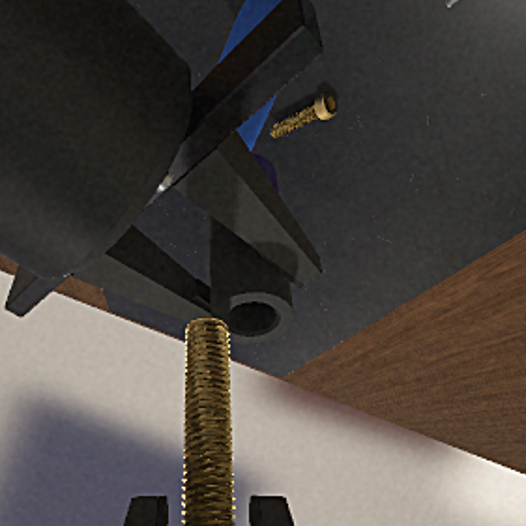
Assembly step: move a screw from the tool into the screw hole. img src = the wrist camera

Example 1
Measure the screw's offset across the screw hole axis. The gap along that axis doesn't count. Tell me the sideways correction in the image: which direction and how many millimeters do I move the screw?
Right, 12.3 mm
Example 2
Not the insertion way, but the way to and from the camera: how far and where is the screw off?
2.9 mm too far from the camera
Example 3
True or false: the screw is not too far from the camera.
False
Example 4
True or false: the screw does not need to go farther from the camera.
True
